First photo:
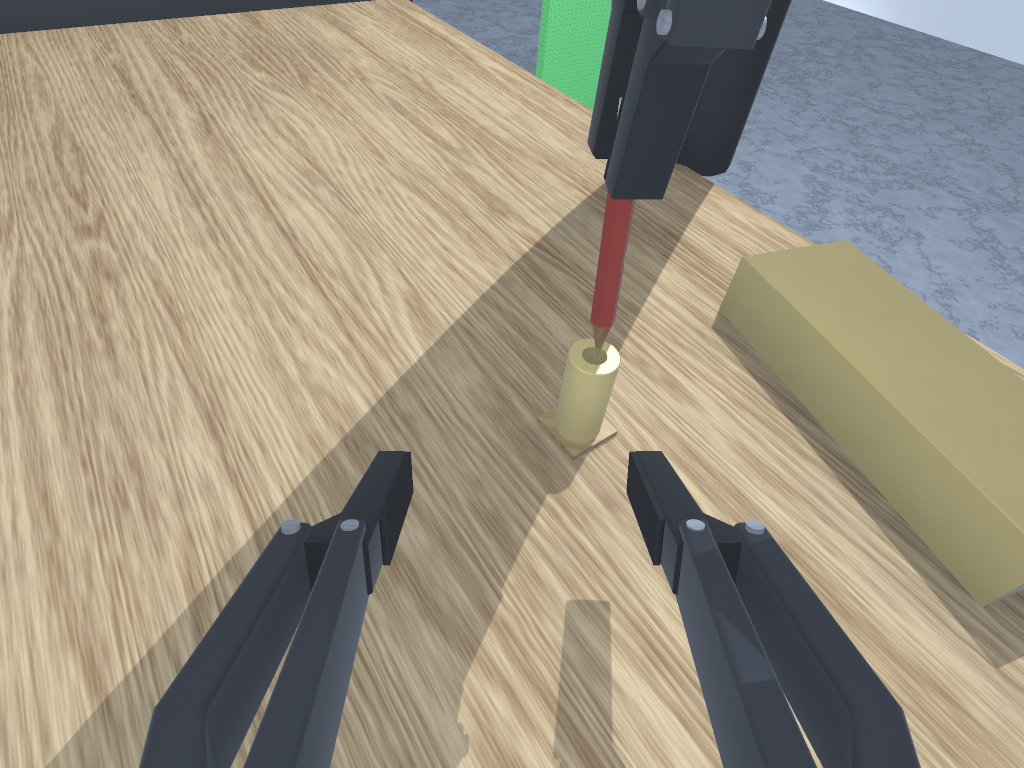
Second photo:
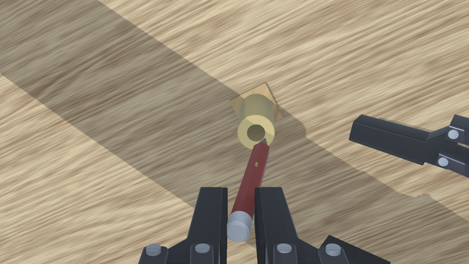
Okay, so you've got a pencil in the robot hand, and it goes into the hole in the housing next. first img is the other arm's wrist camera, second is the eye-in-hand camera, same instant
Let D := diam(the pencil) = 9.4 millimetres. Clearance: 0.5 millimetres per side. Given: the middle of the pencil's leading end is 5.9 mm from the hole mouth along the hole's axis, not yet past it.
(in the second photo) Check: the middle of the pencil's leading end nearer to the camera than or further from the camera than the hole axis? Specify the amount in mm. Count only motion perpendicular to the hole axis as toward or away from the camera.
further, 1.4 mm

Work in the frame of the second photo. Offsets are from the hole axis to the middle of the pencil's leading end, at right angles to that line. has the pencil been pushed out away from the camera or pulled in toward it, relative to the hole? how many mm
pushed out away from the camera, 1.4 mm

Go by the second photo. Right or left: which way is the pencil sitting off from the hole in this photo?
right

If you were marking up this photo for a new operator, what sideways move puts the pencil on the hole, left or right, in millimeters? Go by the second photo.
Left, 4.8 mm

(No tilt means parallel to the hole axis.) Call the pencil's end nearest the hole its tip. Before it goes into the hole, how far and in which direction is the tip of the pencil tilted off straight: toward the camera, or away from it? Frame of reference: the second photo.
2° toward the camera

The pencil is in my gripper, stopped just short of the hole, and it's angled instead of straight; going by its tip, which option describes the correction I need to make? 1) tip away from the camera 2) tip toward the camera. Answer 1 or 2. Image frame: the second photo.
1

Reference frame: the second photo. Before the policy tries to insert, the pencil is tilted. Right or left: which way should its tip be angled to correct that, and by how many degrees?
Left, 7 degrees

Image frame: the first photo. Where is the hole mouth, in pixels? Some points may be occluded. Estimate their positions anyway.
(594, 355)

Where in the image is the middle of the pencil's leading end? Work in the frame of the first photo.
(597, 353)

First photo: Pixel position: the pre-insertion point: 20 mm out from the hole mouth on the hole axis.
(604, 317)

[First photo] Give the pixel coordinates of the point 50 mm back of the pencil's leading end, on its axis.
(615, 233)

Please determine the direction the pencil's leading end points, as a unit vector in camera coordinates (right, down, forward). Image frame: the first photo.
[-0.02, 0.76, 0.65]

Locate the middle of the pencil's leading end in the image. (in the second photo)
(264, 138)

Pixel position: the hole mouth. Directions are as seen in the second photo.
(256, 132)

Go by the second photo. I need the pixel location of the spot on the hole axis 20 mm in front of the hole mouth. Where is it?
(255, 146)

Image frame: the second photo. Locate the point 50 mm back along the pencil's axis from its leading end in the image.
(252, 181)

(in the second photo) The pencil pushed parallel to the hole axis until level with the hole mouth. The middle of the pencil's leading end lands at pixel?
(264, 135)

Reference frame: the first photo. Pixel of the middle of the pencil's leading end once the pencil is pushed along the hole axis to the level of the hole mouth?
(594, 364)

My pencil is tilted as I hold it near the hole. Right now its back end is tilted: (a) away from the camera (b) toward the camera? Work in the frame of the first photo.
a
